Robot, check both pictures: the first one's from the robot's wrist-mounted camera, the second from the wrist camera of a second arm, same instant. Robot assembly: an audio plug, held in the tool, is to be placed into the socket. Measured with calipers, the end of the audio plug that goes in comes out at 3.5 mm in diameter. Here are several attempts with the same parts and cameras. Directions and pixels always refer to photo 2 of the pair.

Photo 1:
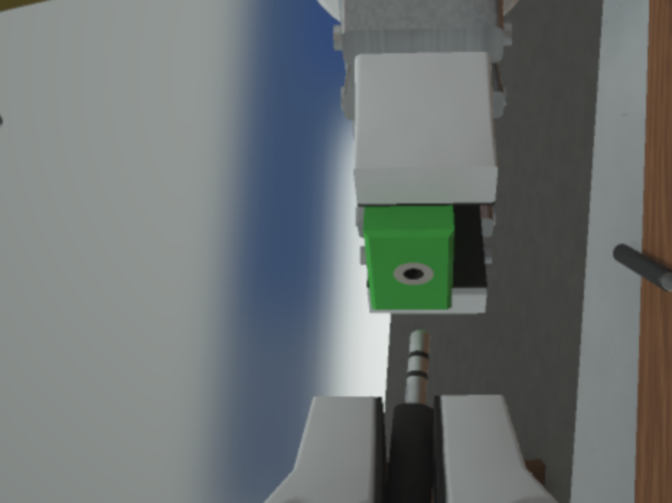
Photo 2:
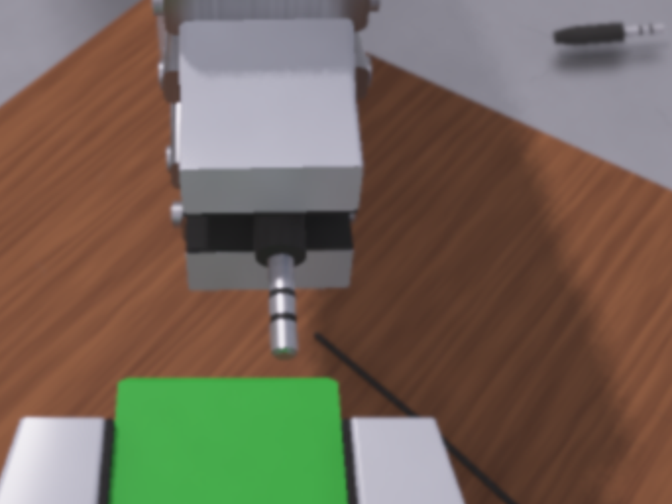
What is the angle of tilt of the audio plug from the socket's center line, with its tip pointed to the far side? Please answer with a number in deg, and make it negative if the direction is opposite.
5

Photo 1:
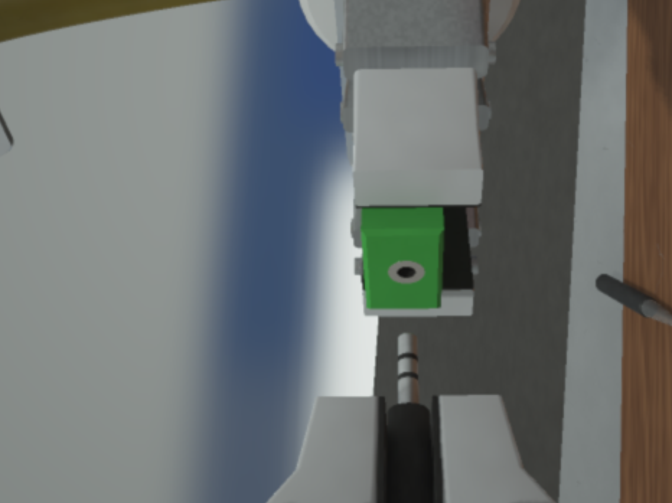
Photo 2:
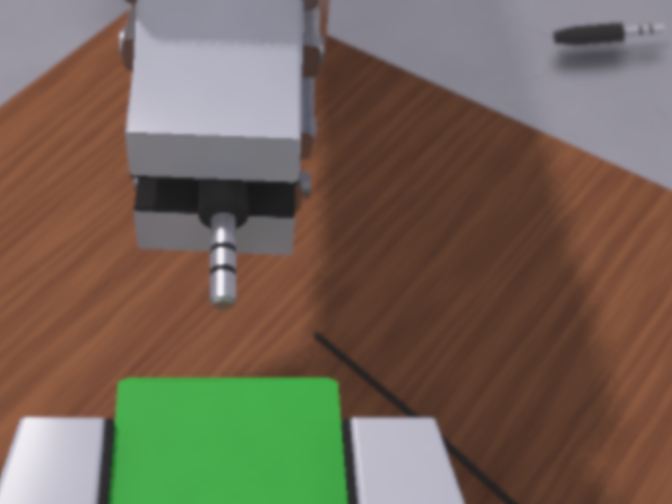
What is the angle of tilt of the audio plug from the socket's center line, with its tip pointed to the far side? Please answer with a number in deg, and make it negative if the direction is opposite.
0
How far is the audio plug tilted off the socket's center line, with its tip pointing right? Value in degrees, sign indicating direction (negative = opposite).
0

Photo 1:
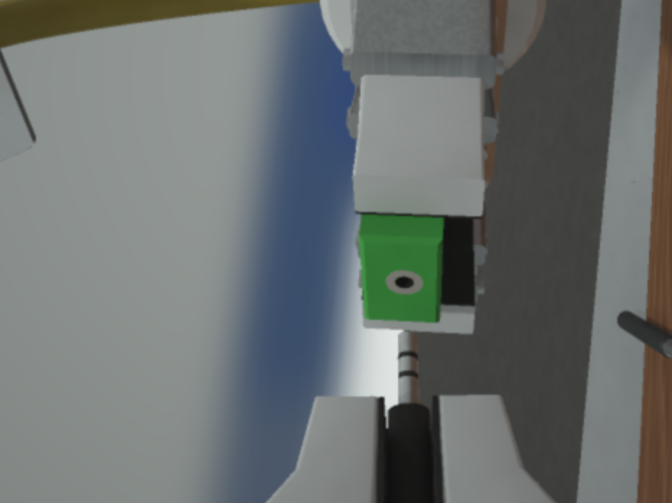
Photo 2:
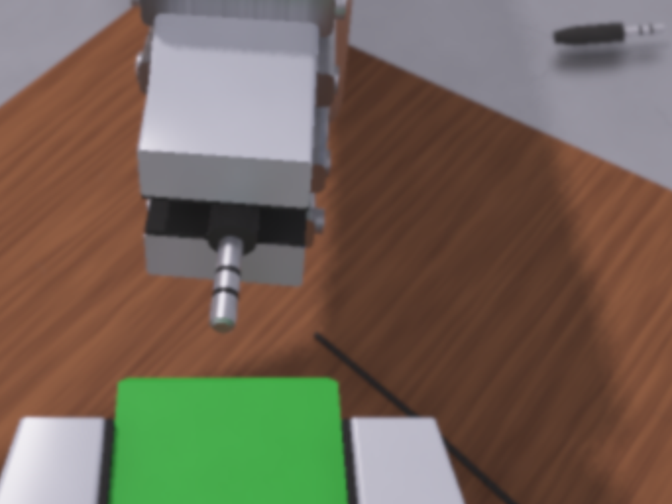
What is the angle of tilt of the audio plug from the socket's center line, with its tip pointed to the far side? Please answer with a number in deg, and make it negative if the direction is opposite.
-4
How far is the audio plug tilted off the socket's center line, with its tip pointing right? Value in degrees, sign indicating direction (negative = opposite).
-5

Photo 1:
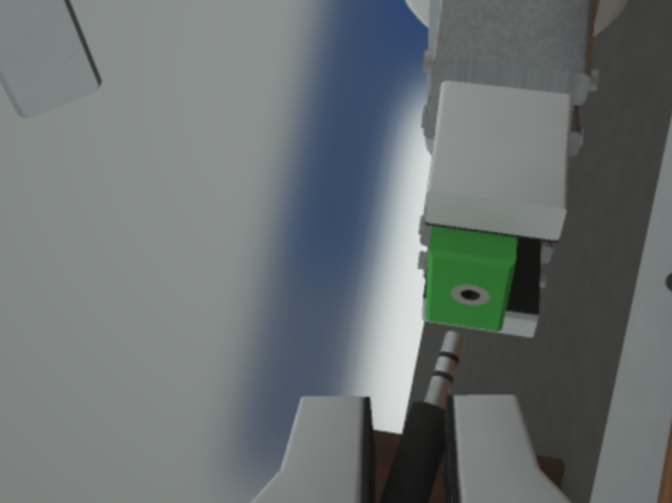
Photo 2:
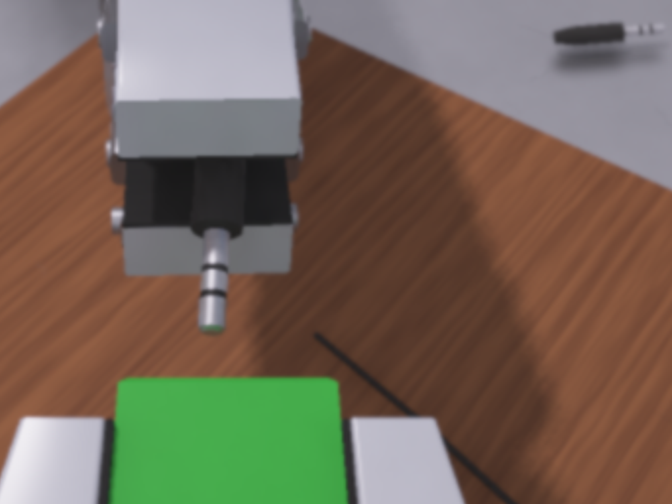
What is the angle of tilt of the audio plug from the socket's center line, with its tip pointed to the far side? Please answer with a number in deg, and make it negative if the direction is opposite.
10
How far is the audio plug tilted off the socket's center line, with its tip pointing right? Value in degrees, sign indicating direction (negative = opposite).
-2

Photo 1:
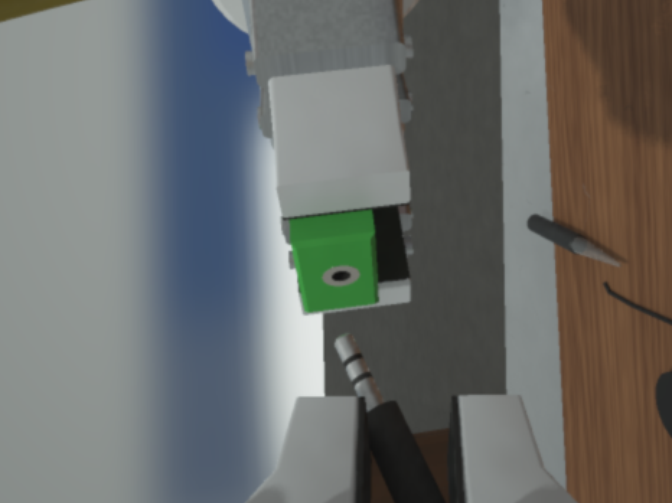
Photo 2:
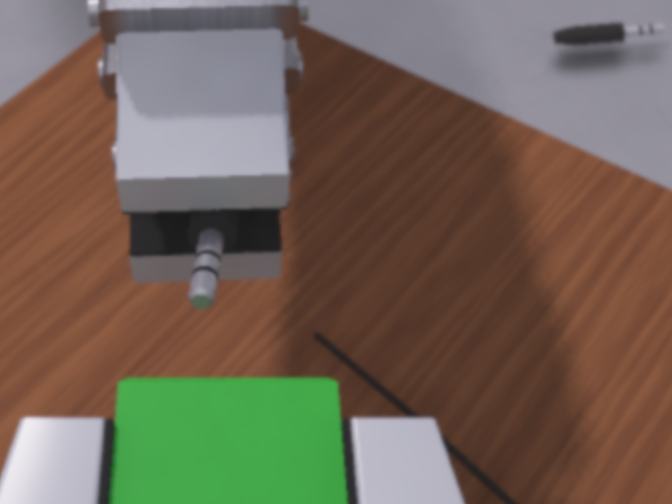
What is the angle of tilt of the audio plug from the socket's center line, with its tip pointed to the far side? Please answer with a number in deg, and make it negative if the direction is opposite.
-19
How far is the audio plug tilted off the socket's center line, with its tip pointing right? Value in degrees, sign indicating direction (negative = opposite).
-5

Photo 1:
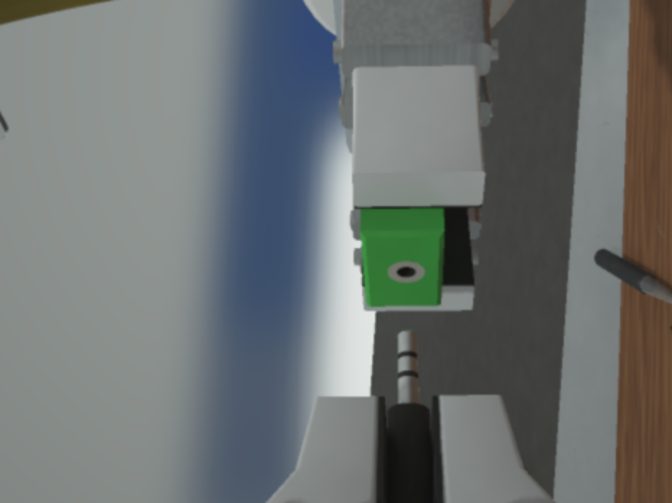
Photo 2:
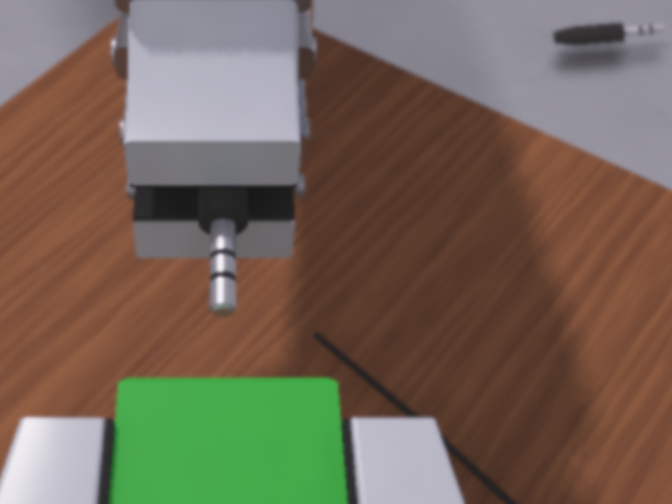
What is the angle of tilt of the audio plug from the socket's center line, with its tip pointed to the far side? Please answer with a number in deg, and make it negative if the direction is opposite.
0
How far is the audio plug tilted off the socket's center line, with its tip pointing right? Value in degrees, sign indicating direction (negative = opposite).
0
